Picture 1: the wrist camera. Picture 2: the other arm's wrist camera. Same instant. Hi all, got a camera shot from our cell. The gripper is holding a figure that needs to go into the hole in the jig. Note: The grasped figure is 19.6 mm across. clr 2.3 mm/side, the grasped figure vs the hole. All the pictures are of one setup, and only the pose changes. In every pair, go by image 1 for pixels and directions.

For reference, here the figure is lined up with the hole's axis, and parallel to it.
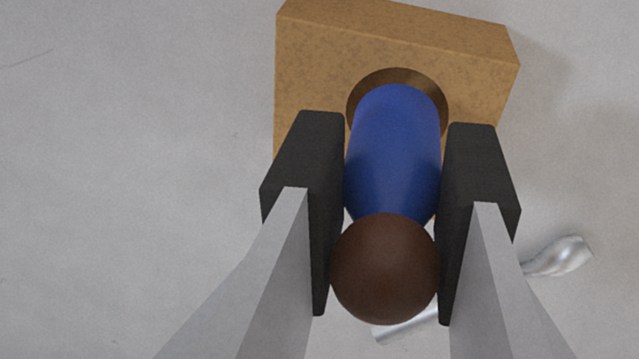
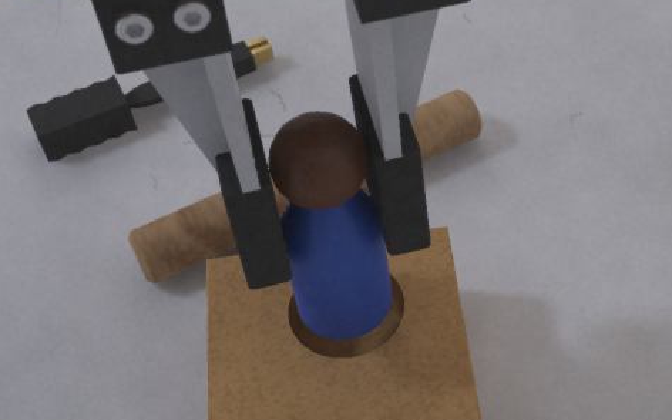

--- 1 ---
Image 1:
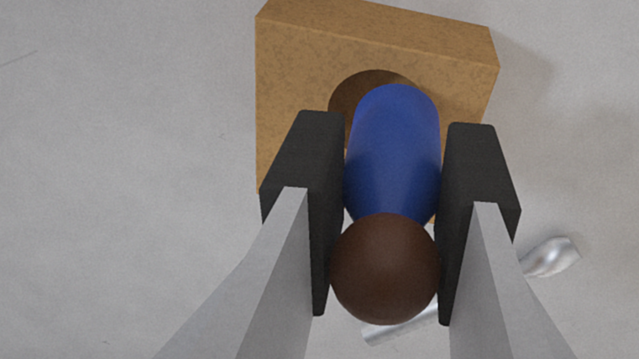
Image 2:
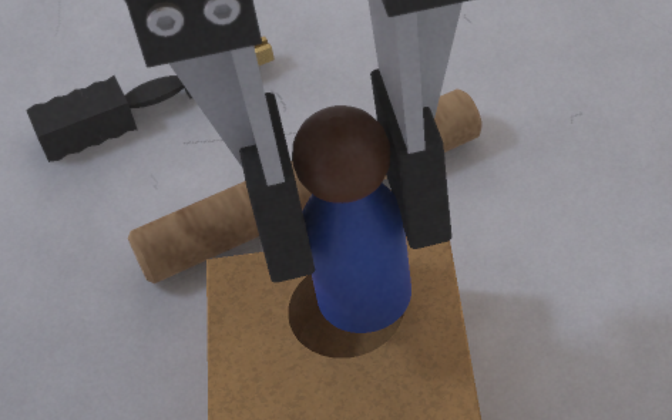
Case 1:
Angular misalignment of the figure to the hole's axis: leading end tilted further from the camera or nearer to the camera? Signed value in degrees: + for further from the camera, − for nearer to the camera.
0

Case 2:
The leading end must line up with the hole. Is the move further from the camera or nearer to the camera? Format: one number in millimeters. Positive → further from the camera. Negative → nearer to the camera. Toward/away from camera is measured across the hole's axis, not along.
+0.8

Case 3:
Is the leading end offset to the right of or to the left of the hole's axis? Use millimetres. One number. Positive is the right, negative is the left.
+4.2
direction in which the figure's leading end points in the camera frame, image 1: [0.04, -0.65, 0.76]
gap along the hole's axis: 2.2 mm

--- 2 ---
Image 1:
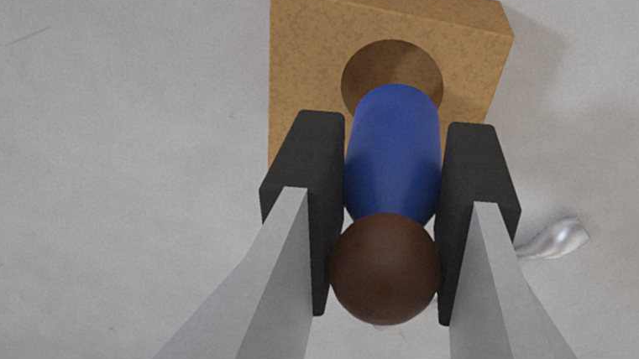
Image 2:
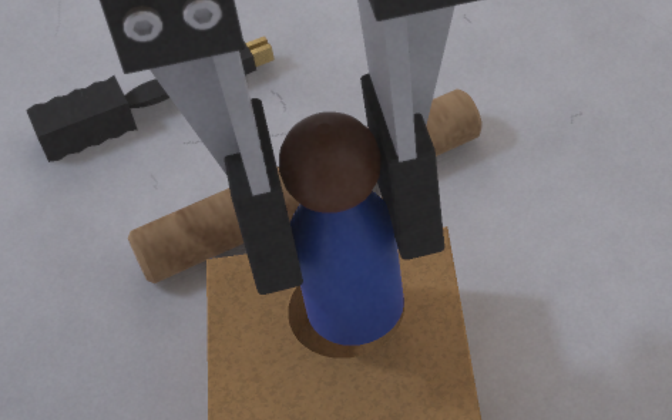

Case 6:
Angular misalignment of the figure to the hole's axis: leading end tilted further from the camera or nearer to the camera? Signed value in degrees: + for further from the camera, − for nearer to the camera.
0

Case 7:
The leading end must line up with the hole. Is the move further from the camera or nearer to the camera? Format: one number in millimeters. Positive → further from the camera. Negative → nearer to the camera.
-4.4

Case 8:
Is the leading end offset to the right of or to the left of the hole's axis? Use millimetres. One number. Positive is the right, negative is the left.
+1.7
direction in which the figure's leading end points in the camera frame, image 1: [0.04, -0.65, 0.76]
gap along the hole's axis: 6.8 mm

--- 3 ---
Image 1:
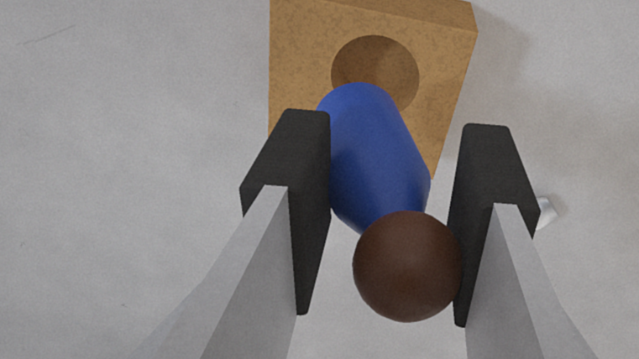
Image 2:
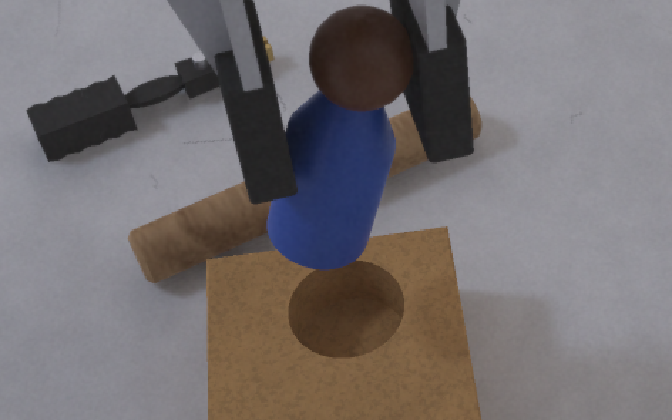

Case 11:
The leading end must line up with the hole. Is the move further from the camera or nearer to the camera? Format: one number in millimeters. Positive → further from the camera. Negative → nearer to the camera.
+1.2

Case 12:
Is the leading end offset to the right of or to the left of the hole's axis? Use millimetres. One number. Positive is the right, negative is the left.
-2.8
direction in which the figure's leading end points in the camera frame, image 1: [-0.25, -0.64, 0.72]
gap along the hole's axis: 25.4 mm

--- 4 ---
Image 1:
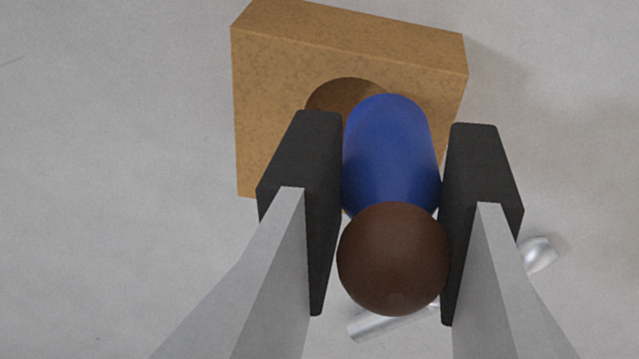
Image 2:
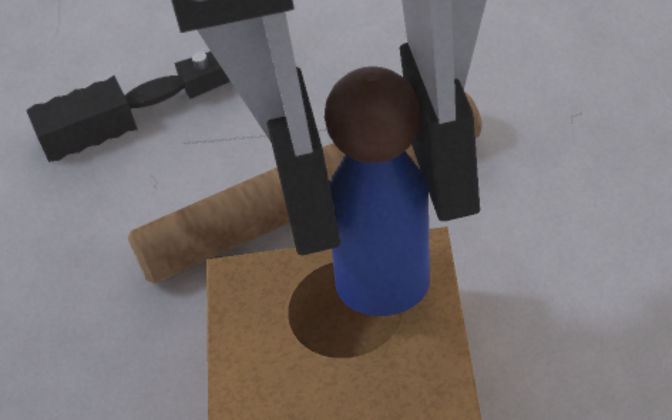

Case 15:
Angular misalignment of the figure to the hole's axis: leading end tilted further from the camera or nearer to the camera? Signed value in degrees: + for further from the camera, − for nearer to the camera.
+8

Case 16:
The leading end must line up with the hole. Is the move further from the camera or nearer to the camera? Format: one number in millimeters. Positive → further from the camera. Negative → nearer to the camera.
+2.0

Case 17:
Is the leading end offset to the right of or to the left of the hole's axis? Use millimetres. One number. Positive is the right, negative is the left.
+8.3
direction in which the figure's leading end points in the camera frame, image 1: [-0.04, -0.56, 0.83]
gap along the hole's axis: 4.5 mm

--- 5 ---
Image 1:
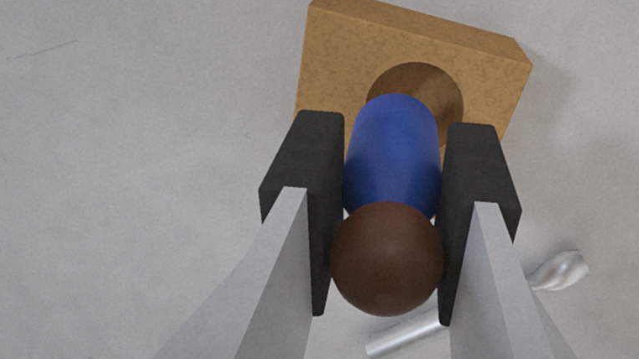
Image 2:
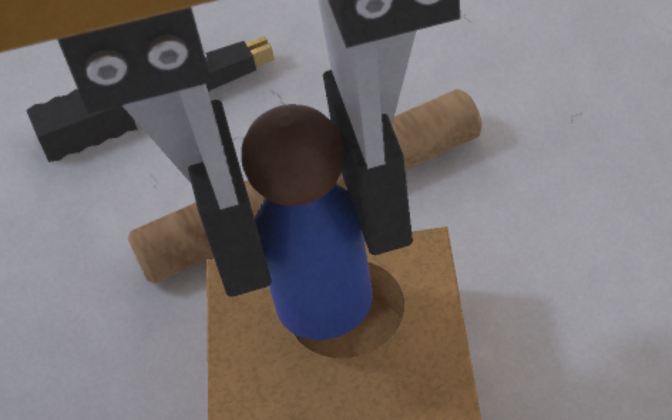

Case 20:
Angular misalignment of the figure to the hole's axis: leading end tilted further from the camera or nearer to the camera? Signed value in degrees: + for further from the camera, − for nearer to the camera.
0

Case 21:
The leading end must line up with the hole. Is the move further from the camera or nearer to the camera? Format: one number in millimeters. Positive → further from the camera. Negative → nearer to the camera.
-2.0

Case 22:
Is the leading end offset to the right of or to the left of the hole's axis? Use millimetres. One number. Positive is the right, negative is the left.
-4.4
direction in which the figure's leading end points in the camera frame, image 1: [0.03, -0.56, 0.83]
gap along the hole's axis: 8.4 mm
